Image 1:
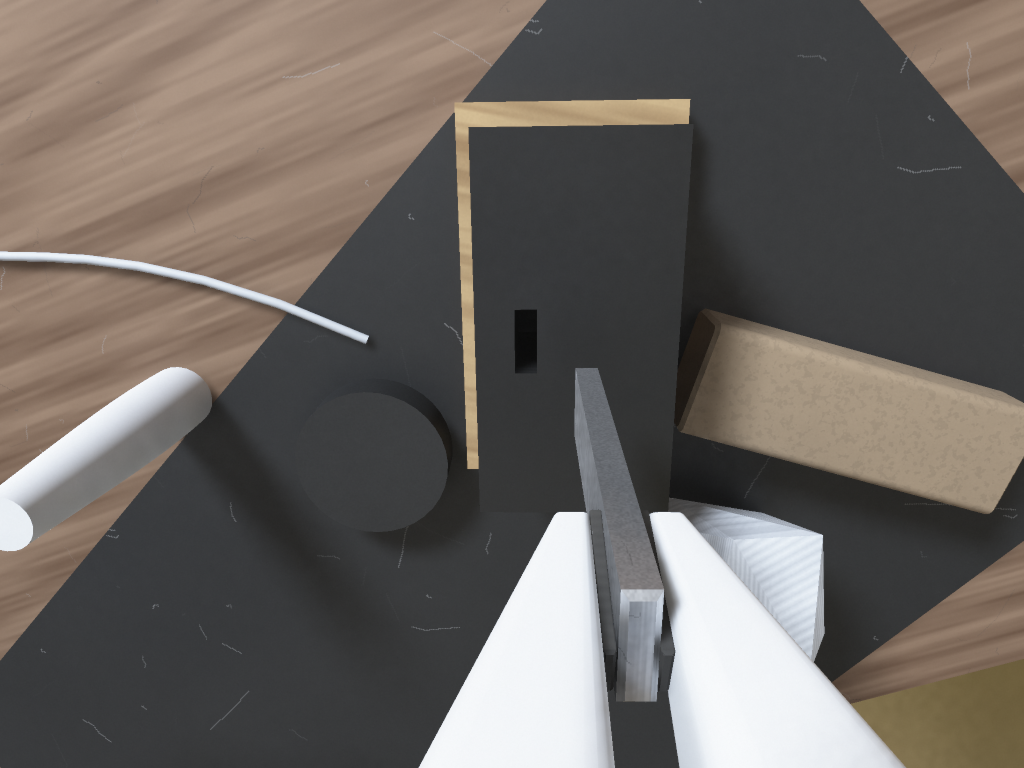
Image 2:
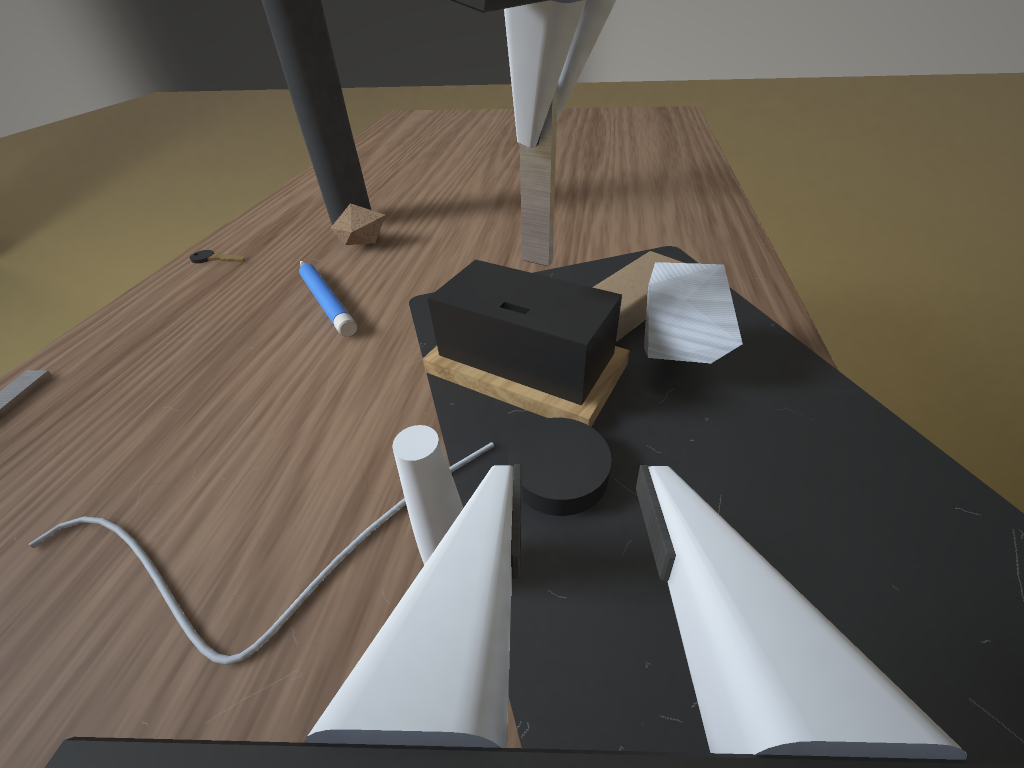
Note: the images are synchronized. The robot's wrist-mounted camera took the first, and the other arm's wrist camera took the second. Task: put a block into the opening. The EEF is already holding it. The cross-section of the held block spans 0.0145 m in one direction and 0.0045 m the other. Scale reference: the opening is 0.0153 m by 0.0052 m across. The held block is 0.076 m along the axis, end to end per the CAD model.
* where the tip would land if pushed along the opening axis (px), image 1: (579, 369)
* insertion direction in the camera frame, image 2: [0.05, 0.73, 0.68]
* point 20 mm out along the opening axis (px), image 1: (524, 367)
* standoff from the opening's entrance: 21 mm
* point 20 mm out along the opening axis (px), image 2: (512, 272)
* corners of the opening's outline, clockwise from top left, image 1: (514, 309), (537, 309), (537, 373), (515, 373)
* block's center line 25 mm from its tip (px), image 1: (596, 450)
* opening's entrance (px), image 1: (525, 342)
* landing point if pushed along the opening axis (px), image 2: (537, 299)
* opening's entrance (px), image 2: (514, 308)
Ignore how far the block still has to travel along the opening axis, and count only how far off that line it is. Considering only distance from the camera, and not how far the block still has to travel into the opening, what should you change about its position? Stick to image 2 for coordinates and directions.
Move it closer to the camera
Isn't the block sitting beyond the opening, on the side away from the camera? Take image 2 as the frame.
Yes
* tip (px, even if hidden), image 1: (585, 400)
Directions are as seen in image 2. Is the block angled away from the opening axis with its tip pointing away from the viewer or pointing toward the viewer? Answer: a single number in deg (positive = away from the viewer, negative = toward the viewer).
0
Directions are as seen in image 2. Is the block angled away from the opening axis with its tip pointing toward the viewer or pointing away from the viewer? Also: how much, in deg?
0°
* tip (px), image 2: (537, 262)
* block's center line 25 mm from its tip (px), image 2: (537, 211)
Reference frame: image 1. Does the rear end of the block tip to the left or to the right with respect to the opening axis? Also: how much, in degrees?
1° right
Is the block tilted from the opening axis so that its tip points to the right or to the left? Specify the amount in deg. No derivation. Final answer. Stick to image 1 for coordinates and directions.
1° left
